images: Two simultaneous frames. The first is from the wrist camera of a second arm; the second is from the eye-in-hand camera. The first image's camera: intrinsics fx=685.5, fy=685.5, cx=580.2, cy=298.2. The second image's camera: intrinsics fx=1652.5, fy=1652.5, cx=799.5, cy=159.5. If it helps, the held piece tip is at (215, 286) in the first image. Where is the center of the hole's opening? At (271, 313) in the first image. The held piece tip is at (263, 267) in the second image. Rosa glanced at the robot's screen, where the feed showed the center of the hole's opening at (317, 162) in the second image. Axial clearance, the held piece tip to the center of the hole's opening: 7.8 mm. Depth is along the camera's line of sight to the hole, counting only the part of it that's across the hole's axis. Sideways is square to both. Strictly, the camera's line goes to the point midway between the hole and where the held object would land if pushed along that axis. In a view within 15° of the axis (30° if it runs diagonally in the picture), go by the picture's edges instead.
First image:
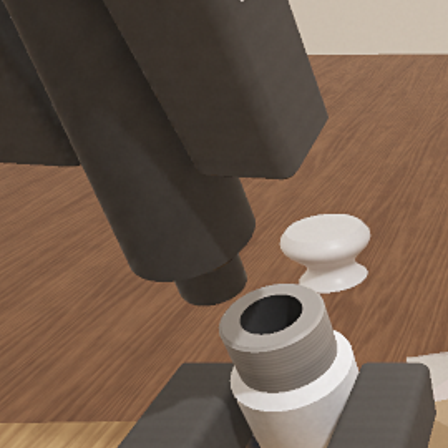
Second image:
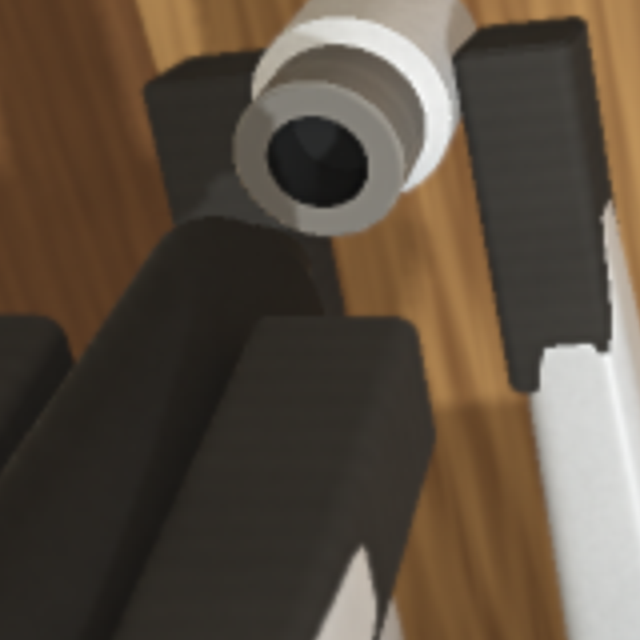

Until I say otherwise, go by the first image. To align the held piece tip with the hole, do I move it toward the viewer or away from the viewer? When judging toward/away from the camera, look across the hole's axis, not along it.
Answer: away
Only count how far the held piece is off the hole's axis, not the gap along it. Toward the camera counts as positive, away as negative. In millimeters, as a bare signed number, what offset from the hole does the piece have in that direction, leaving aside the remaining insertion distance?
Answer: 2
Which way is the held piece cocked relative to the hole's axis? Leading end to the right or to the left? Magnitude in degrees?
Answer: 1° left
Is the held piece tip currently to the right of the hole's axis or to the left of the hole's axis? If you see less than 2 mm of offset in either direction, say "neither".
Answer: left
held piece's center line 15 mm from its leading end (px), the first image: (164, 168)
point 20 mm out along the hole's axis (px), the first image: (214, 172)
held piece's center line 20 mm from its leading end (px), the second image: (163, 430)
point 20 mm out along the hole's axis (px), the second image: (227, 301)
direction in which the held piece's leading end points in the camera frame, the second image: [0.00, -0.41, 0.91]
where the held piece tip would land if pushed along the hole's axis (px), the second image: (296, 215)
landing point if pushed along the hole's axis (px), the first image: (238, 337)
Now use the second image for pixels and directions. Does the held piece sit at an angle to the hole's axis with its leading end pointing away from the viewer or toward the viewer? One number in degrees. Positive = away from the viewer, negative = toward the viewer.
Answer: 1
